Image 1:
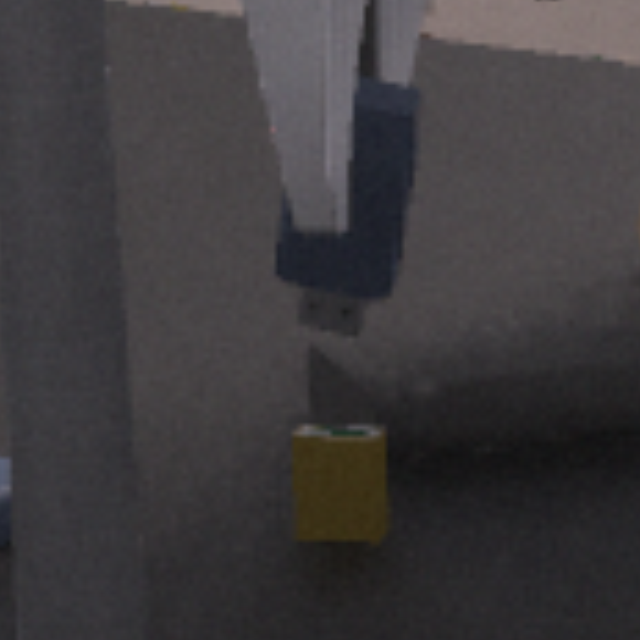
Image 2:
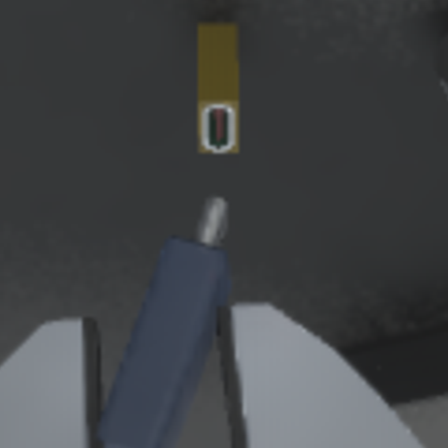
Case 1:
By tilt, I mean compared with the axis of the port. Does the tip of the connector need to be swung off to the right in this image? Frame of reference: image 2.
No.

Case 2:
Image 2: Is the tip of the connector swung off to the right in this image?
Yes.

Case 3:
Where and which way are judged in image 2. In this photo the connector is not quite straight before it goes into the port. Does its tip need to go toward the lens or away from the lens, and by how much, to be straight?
Away from the lens, 13°

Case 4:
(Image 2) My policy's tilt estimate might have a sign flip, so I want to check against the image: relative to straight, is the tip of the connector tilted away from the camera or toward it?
The tip is tilted toward the camera.

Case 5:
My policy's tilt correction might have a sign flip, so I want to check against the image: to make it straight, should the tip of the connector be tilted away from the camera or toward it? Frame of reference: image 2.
The tip should be tilted away from the camera.
